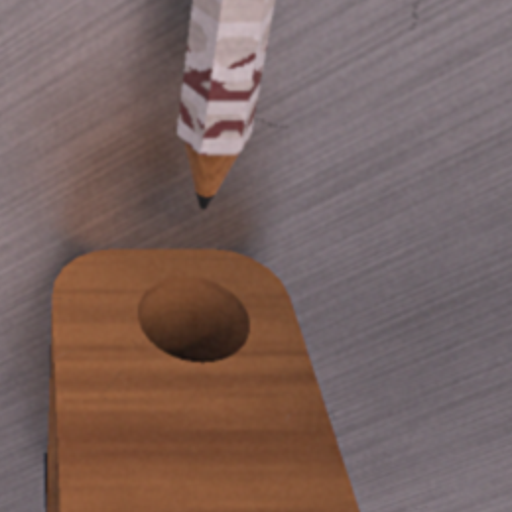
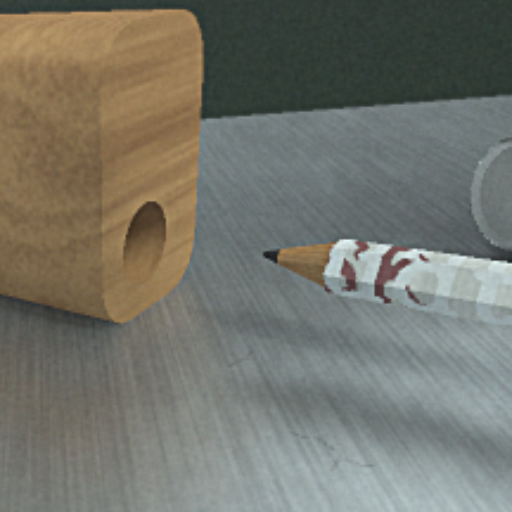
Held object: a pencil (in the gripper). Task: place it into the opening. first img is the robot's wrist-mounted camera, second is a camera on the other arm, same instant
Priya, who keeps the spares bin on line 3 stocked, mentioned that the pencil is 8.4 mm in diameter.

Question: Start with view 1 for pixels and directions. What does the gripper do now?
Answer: It's lined up and straight, so guide it straight in.
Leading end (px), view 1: (203,206)
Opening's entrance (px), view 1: (193,317)
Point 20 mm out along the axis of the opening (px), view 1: (211,204)
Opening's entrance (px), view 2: (145,243)
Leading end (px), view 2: (263,254)
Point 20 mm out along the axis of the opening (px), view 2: (255,263)
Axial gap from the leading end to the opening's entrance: 20.7 mm
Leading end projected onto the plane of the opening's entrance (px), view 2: (149,235)
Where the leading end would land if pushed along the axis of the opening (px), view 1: (185,324)
